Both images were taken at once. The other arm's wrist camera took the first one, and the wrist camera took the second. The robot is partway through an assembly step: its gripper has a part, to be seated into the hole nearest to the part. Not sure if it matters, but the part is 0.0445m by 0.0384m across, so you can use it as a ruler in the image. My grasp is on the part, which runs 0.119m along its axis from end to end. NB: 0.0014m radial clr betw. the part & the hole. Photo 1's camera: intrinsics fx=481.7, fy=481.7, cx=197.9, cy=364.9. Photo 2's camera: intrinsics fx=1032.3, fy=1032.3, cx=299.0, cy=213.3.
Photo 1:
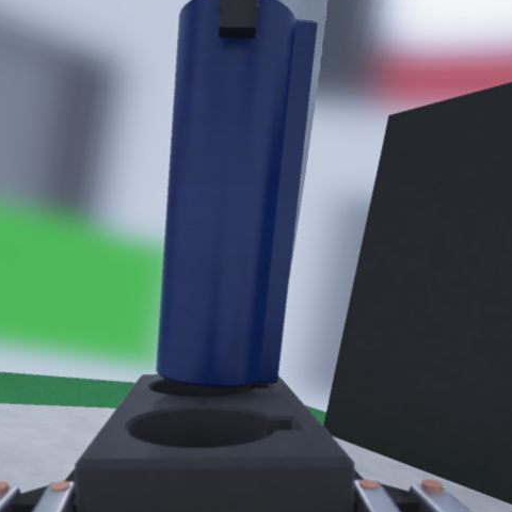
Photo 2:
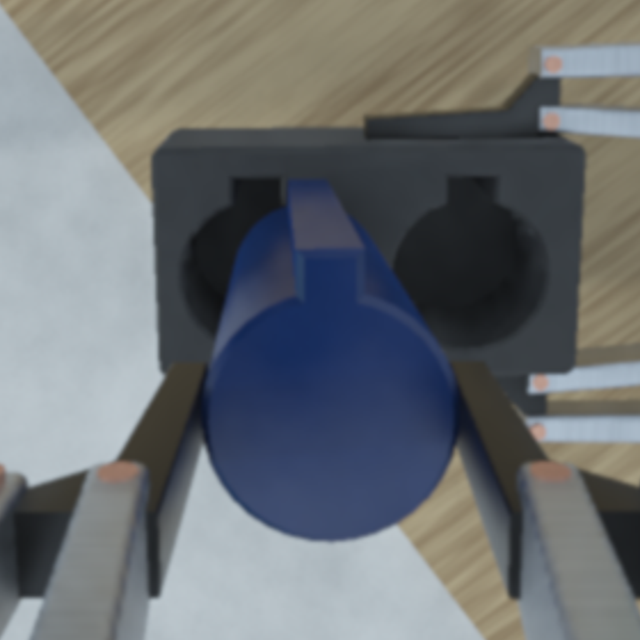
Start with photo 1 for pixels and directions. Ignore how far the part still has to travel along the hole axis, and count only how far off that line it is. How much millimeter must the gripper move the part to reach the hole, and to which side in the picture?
2 mm to the left
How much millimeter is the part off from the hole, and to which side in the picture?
2 mm to the right
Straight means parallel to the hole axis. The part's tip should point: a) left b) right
b
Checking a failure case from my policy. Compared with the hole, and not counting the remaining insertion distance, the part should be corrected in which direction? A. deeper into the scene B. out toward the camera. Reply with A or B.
A
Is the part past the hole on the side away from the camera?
No
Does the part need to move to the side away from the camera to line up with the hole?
Yes
